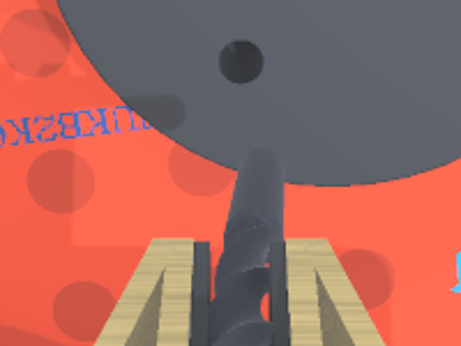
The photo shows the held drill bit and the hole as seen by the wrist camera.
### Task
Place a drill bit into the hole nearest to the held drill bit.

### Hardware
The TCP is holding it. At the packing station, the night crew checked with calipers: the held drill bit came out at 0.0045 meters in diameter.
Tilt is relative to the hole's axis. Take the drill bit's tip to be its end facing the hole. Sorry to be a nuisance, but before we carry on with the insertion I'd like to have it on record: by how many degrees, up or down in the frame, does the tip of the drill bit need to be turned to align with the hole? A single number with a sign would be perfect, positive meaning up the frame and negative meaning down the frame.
+8°

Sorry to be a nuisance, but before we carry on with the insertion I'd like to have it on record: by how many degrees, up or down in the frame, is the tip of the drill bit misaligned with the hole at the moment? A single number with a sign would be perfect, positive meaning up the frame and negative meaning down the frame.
-8°

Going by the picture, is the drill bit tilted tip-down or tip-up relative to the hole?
tip-down

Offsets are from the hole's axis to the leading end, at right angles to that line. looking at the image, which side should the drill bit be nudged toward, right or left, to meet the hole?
left
